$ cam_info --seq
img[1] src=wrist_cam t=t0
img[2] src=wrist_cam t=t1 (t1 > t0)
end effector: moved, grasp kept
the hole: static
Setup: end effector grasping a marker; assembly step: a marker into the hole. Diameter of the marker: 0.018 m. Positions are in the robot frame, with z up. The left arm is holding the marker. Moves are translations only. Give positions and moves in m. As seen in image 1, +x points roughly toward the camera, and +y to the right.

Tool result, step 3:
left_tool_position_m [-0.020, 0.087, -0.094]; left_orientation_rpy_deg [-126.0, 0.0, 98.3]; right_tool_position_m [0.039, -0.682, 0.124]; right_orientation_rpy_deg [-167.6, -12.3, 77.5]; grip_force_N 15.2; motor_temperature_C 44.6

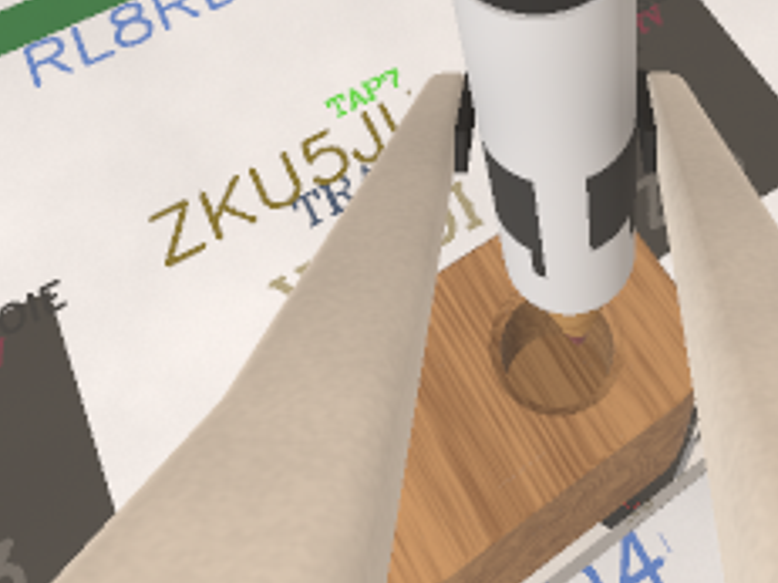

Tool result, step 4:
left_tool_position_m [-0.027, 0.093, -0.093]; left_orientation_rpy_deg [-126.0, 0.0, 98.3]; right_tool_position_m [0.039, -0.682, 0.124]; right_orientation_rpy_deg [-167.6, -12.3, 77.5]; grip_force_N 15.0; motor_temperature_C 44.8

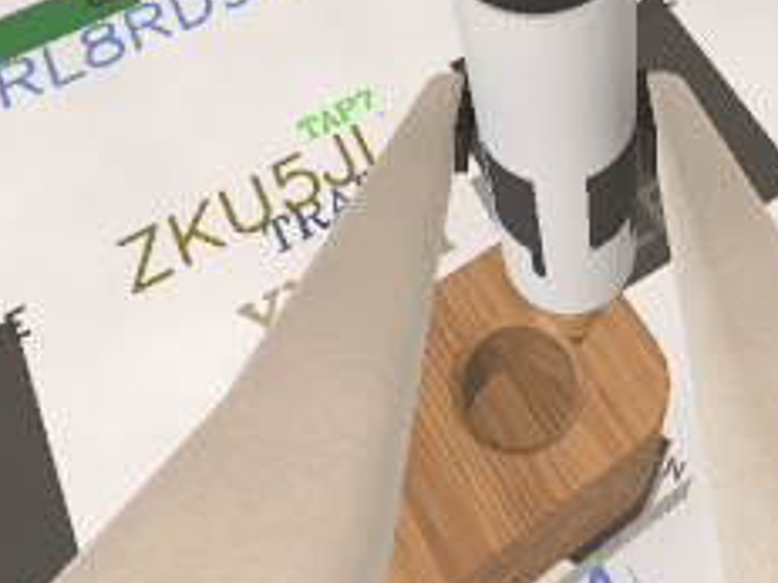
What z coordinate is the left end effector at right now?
-0.093
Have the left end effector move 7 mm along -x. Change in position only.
[-0.007, 0.000, 0.000]
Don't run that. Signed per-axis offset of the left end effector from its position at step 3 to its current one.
[-0.007, 0.006, 0.001]
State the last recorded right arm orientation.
[-167.6, -12.3, 77.5]
